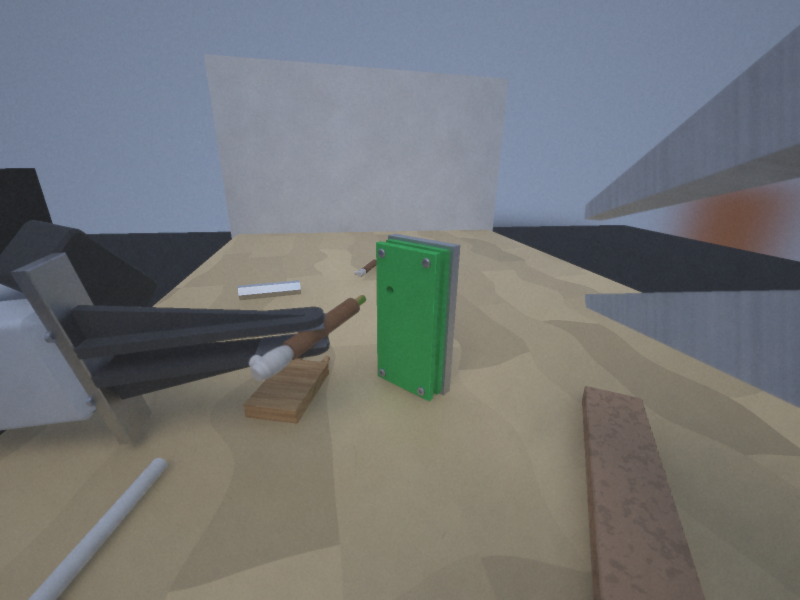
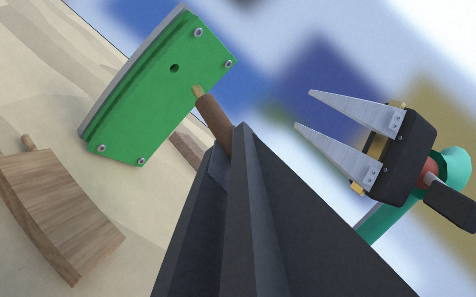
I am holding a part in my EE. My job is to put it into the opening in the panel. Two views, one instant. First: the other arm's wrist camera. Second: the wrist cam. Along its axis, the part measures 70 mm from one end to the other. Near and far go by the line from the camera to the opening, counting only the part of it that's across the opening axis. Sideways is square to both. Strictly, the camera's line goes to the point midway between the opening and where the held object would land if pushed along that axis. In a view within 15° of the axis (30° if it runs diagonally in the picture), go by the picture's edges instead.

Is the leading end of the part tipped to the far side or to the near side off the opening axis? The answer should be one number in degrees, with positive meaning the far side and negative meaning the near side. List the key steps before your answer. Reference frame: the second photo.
If it were straight, the part would be seen about 44° from end-on
It's seen about 53° from end-on
Its tail end leans 53 - 44 = 9° to the far side, so its leading end points to the near side
=> -9
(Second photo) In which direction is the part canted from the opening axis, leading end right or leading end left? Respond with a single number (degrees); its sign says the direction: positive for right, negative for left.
8
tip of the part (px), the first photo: (363, 298)
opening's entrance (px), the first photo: (389, 290)
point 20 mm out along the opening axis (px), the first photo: (365, 299)
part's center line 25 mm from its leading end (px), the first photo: (332, 320)
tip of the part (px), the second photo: (195, 87)
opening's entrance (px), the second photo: (174, 68)
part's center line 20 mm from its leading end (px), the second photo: (216, 119)
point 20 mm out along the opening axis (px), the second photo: (192, 88)
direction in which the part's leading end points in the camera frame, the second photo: [-0.52, -0.78, 0.35]
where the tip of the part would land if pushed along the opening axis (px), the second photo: (175, 66)
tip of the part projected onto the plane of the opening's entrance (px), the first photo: (389, 288)
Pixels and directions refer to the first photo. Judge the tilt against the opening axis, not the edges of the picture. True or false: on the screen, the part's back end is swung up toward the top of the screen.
False
